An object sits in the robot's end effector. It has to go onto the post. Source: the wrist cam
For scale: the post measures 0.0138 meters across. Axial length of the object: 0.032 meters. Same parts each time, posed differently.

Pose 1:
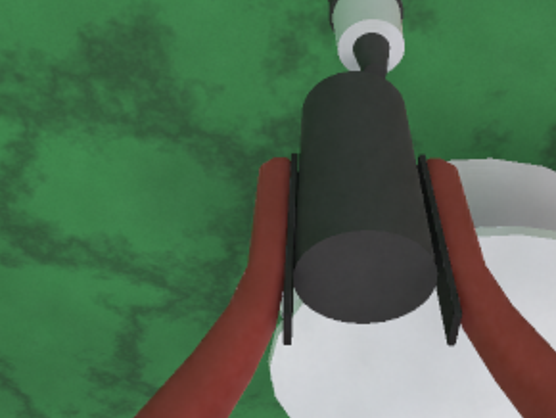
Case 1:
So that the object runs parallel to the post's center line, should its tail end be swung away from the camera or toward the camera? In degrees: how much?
0°
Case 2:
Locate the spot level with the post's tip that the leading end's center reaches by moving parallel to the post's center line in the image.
[351, 82]

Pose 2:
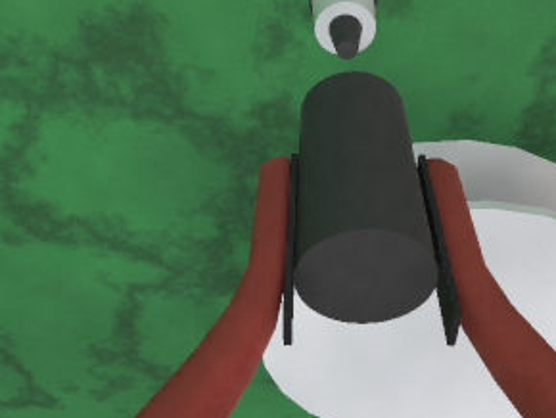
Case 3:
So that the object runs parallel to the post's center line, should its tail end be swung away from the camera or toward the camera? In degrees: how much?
0°
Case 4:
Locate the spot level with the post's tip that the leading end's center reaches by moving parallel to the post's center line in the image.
[347, 50]
